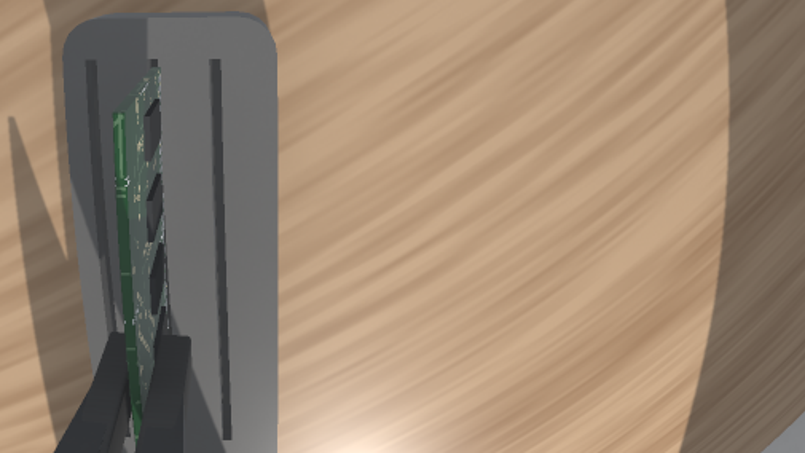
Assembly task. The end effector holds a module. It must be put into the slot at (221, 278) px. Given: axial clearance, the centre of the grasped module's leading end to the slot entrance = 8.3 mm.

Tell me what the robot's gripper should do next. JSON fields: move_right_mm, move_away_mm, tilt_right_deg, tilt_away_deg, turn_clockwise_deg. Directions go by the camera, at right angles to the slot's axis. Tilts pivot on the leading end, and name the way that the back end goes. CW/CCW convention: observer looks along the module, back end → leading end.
{"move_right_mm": 11.9, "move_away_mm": -1.9, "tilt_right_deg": -1, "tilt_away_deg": 1, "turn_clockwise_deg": -1}
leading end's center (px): [163, 295]
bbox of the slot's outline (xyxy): [209, 67, 231, 435]
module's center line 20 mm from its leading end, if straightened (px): [151, 347]
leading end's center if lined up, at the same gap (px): [219, 296]
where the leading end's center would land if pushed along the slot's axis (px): [167, 278]
